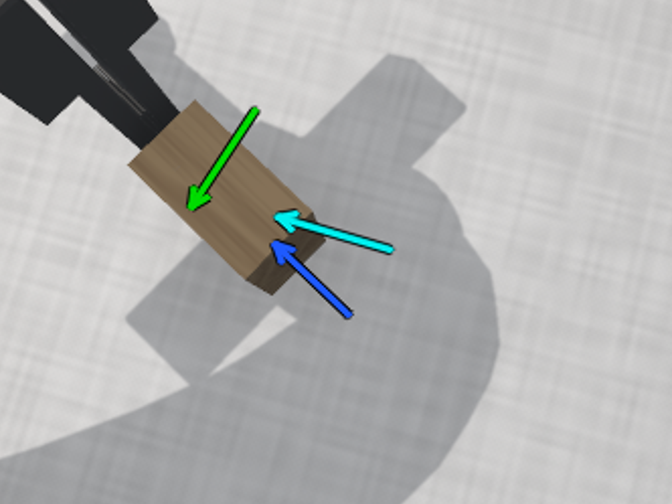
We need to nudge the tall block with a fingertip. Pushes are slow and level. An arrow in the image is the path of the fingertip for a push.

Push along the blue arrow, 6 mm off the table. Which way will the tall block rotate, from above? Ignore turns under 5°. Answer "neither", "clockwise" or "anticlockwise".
neither
